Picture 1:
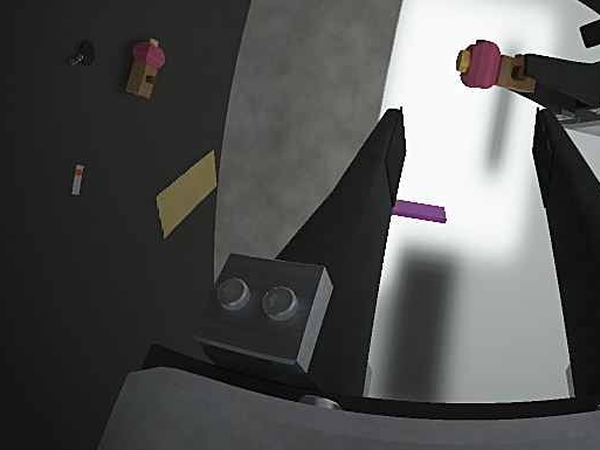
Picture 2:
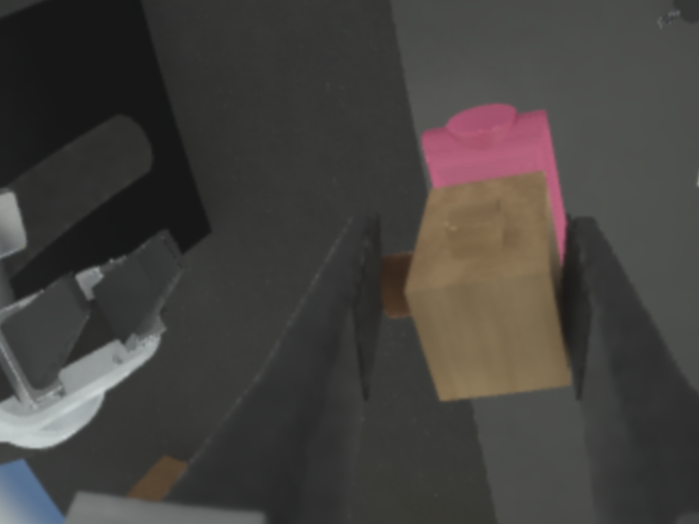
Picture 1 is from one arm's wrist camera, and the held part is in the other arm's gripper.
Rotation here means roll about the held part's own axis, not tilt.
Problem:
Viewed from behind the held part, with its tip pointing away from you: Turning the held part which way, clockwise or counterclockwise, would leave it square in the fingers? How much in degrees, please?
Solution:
Clockwise, 12°

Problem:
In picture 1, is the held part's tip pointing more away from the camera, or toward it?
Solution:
Toward

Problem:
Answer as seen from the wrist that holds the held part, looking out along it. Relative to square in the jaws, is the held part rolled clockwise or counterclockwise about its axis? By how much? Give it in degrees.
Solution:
Counterclockwise, 12°

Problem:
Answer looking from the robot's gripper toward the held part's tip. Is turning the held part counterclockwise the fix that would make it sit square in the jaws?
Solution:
No
